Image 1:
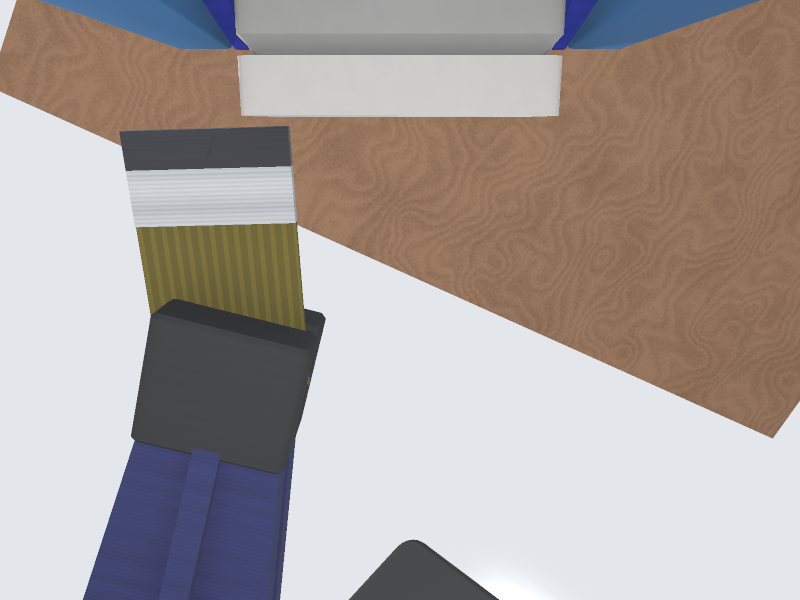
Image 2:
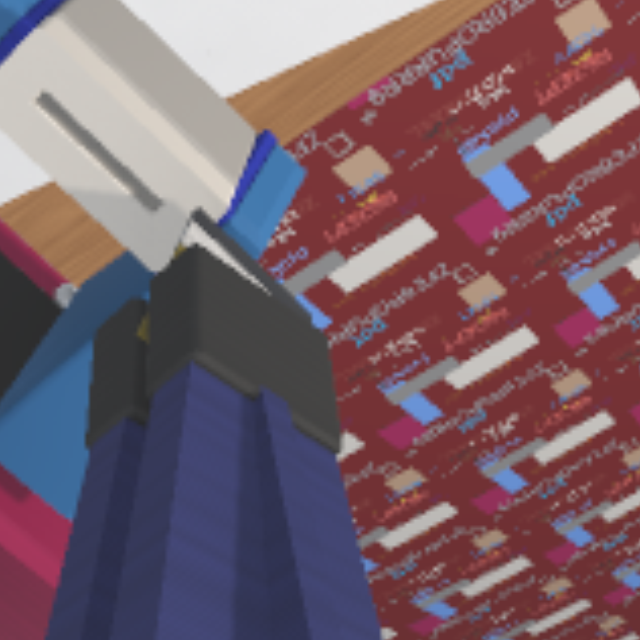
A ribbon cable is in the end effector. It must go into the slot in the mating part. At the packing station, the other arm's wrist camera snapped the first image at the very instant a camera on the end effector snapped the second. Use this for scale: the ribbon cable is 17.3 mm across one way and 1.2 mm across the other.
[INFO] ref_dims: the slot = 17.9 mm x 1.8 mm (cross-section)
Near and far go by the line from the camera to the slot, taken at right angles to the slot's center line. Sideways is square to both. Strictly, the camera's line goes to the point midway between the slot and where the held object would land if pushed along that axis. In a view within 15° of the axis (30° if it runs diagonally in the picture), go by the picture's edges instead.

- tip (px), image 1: (204,128)
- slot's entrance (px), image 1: (400,116)
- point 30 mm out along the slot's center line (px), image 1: (400,400)
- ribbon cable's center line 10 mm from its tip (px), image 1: (216,224)
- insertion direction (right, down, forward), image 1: [0.00, -0.96, -0.27]
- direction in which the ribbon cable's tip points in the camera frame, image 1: [-0.03, -0.94, -0.33]
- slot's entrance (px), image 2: (98,153)
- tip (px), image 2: (252,264)
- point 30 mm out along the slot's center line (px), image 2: (9,283)
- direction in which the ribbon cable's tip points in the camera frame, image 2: [0.10, -0.35, 0.93]
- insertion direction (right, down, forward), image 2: [0.13, -0.41, 0.90]
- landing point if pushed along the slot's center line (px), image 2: (254,259)
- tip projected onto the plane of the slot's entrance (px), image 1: (203,116)
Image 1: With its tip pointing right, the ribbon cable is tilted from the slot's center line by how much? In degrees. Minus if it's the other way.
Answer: -2
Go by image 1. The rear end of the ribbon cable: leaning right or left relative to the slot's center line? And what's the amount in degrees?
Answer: 2 degrees right
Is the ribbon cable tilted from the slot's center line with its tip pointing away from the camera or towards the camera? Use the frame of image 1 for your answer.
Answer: towards
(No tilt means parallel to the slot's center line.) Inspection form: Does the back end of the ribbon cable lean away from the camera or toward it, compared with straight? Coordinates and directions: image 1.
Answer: The back end leans 3° away from the camera.
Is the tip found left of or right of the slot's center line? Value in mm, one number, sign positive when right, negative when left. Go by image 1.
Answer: -19
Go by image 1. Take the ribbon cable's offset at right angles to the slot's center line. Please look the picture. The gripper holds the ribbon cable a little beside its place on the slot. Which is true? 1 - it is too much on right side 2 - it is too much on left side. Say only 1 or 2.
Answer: 2
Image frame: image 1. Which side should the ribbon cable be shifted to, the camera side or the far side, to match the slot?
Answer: The camera side, 7 mm.
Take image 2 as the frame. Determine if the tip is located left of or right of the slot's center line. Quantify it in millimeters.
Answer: 20 mm right
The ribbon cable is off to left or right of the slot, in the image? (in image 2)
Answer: Right
